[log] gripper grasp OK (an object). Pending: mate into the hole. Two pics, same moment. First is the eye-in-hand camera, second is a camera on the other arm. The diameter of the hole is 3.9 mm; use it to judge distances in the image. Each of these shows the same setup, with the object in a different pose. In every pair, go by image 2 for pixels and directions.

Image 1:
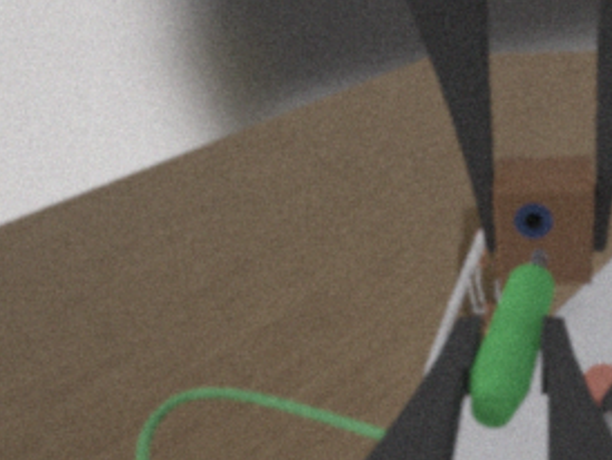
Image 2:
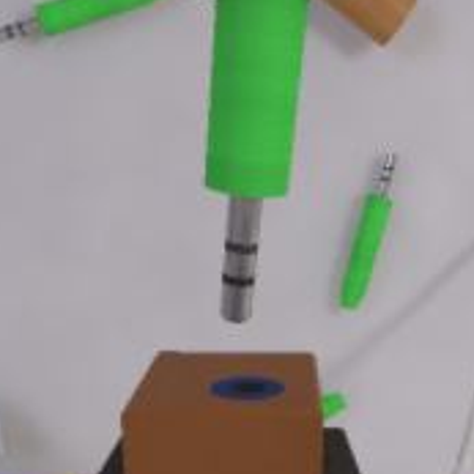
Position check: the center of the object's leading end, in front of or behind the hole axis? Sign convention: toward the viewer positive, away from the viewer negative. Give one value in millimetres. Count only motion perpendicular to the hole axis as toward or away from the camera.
-4.6
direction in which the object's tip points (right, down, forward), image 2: [-0.11, 0.89, 0.45]
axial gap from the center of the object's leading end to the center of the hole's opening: 6.5 mm

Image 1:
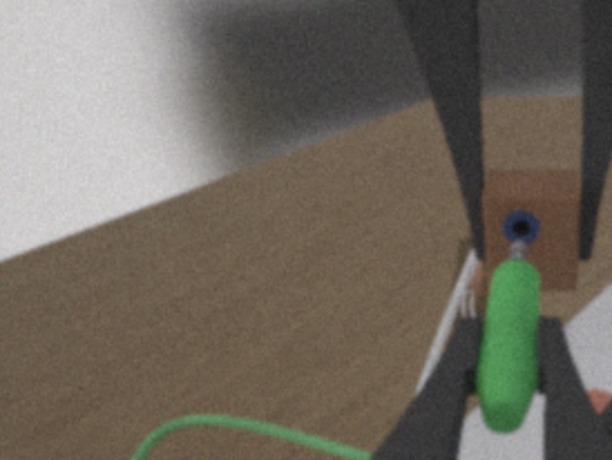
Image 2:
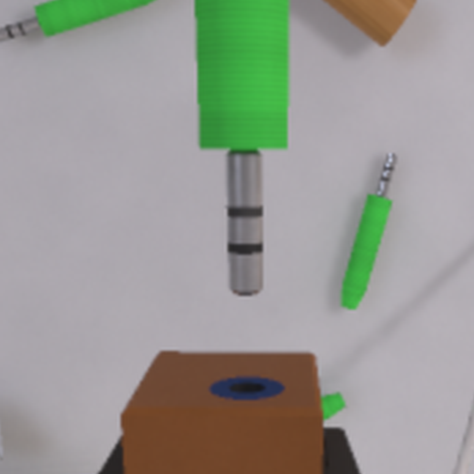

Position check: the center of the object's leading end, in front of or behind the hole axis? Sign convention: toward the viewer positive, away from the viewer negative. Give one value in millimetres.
0.0
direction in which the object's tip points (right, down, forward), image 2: [0.00, 0.94, 0.35]
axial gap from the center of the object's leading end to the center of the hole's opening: 10.2 mm

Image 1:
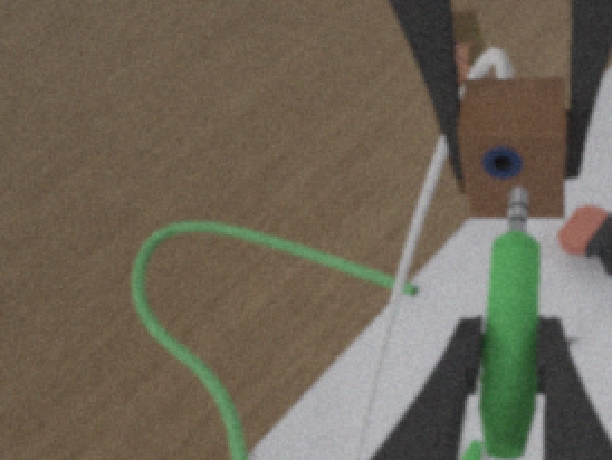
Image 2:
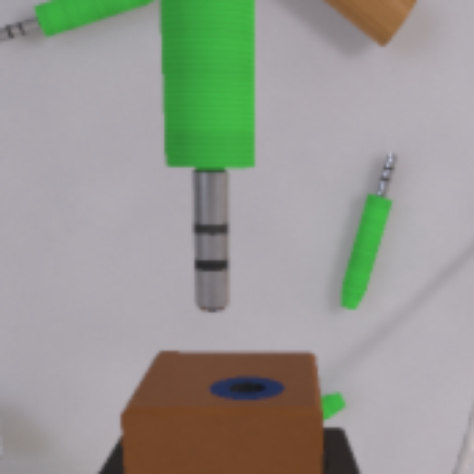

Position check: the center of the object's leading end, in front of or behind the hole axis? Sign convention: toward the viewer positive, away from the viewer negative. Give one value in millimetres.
0.0
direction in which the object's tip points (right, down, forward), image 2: [-0.02, 0.94, 0.35]
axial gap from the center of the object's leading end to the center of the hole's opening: 8.6 mm
